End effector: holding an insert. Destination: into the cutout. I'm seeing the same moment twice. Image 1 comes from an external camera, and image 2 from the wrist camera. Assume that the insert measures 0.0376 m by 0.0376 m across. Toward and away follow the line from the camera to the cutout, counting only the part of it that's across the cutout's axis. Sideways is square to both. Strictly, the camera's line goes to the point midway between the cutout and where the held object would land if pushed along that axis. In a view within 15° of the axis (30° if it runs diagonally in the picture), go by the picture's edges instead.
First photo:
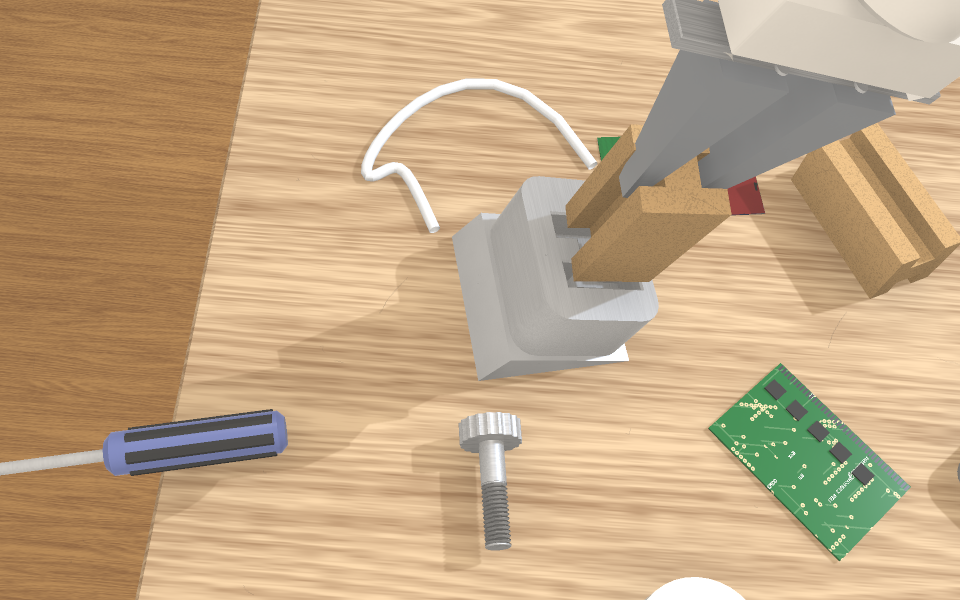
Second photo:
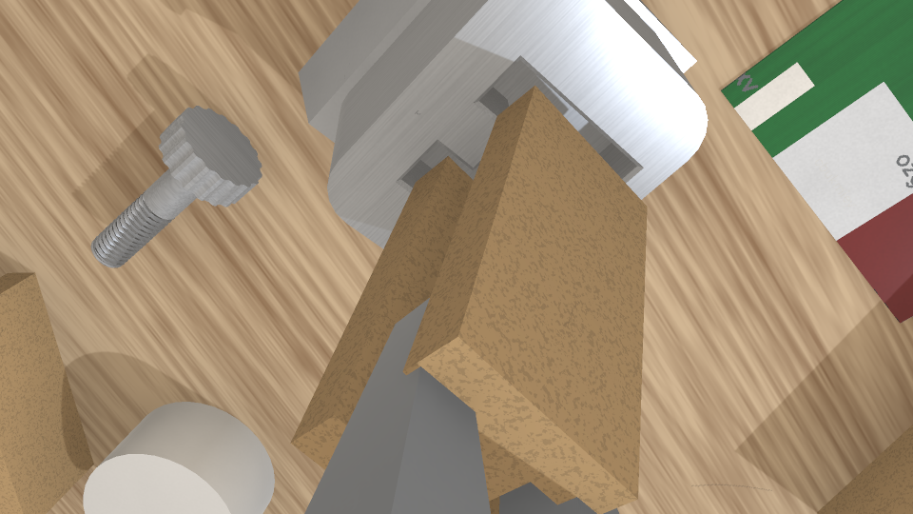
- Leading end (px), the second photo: [528, 193]
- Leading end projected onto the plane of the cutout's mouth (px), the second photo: [525, 179]
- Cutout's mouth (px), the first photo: [597, 250]
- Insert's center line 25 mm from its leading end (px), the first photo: [627, 223]

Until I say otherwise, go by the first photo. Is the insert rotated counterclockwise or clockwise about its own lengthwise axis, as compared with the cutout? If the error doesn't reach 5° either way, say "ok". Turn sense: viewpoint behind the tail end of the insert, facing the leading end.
ok
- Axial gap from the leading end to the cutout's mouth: 7 mm

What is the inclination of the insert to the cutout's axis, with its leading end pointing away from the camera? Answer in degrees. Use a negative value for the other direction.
14.0

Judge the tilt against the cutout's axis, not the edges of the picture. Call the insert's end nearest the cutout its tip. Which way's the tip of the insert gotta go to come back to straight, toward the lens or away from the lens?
Toward
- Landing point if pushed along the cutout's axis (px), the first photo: [600, 250]
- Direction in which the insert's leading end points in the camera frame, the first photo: [-0.24, 0.31, 0.92]

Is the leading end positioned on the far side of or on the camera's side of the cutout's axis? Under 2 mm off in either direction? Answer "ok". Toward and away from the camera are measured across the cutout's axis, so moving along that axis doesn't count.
ok

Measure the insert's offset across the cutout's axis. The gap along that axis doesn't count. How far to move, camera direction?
1 mm toward the camera.
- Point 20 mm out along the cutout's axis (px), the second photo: [529, 221]
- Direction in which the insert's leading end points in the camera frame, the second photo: [0.20, -0.58, 0.79]
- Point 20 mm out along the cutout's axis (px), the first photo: [617, 228]
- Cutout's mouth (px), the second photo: [519, 174]
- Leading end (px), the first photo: [607, 243]
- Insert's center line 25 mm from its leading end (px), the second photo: [512, 257]

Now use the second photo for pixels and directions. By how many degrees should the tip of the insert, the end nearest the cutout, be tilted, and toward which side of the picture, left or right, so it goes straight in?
13.8° to the left

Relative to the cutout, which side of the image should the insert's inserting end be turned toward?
Left
